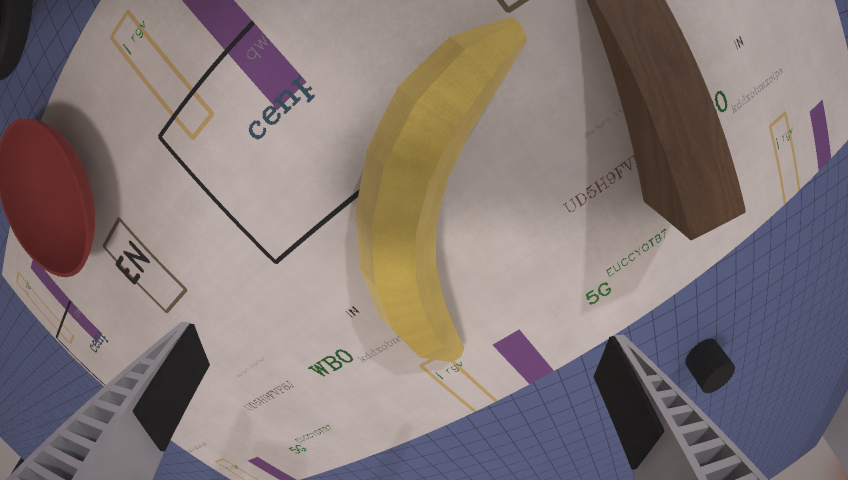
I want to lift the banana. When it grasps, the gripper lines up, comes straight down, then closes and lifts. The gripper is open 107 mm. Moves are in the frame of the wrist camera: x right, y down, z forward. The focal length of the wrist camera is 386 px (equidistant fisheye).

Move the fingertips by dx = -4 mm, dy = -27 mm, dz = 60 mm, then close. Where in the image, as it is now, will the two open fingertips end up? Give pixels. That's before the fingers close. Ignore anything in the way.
[267, 243] and [529, 250]

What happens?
The fingers miss it, and close on air.
